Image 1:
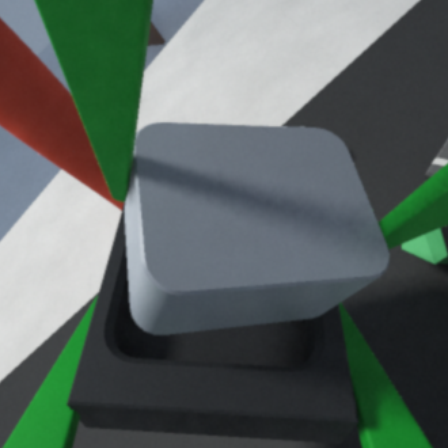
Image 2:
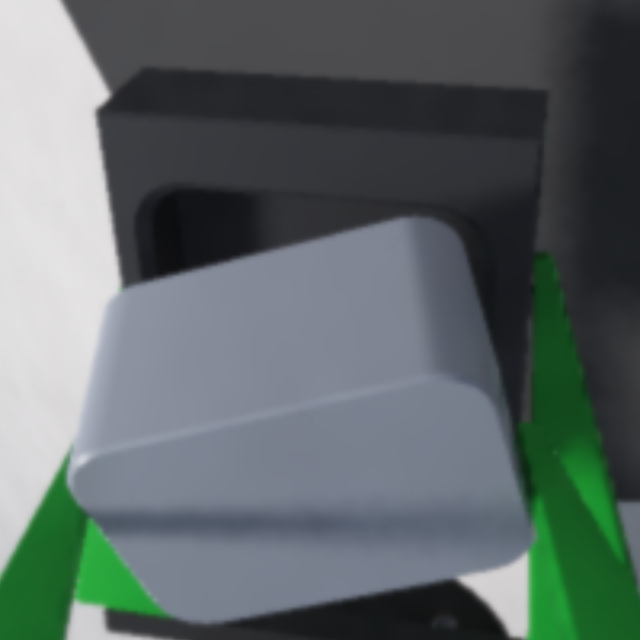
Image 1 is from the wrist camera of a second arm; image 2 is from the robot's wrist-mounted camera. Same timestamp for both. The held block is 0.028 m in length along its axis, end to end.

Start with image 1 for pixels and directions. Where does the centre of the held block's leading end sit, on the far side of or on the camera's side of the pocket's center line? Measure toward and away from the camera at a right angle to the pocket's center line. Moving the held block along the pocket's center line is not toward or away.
far side
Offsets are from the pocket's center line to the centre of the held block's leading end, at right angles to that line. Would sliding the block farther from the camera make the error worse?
Yes
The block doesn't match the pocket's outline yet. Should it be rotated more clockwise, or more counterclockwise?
It should be rotated more clockwise.
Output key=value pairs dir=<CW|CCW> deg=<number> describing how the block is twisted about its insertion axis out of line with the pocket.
dir=CCW deg=14
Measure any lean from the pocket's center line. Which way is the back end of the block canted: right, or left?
It's canted right.
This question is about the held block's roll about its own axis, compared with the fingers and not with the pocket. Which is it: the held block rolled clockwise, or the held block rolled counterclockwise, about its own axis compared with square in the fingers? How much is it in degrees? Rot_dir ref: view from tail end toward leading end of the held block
17 degrees counterclockwise
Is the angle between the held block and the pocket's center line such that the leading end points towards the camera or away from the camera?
away
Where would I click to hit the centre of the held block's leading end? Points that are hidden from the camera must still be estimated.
(226, 251)
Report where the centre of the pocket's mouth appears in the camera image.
(216, 286)
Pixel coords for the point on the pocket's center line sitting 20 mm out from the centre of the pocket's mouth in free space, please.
(215, 242)
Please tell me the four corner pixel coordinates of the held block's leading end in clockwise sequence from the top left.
(125, 191), (294, 189), (332, 314), (134, 336)
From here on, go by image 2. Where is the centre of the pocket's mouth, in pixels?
(310, 317)
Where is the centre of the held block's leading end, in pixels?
(306, 348)
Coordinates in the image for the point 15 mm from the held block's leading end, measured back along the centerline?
(308, 431)
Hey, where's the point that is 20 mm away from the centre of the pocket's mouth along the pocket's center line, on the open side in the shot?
(274, 399)
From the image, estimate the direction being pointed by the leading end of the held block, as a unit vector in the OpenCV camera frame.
[-0.02, -0.60, 0.80]
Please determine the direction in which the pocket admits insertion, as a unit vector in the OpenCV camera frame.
[0.25, -0.46, 0.86]
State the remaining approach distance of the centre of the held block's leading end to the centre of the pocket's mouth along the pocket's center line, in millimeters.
12.0 mm
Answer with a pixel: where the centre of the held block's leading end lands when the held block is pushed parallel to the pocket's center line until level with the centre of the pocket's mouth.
(326, 302)
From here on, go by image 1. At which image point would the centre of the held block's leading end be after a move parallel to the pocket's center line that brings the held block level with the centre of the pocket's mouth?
(226, 276)
